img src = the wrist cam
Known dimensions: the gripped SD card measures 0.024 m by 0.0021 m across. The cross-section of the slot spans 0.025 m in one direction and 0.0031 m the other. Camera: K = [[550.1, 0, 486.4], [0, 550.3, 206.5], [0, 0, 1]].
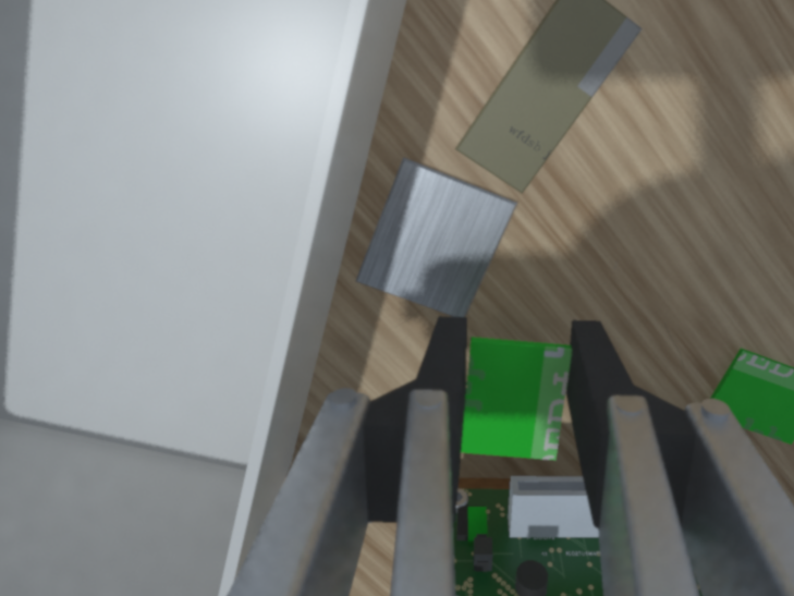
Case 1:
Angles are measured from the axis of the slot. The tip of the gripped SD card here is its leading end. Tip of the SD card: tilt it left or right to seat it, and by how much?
Right by 2°
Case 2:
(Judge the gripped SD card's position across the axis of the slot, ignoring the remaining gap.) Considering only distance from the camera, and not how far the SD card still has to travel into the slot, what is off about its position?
It is too close to the camera
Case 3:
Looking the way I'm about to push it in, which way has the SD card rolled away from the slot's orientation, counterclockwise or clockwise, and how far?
Clockwise, 3°.
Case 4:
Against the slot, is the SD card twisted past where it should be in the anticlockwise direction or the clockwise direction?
clockwise
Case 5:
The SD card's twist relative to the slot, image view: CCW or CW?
CW
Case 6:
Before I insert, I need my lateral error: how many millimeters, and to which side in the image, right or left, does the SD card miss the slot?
15.3 mm, left
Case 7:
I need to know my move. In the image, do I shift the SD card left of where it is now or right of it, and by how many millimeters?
Right of it, 15.3 mm
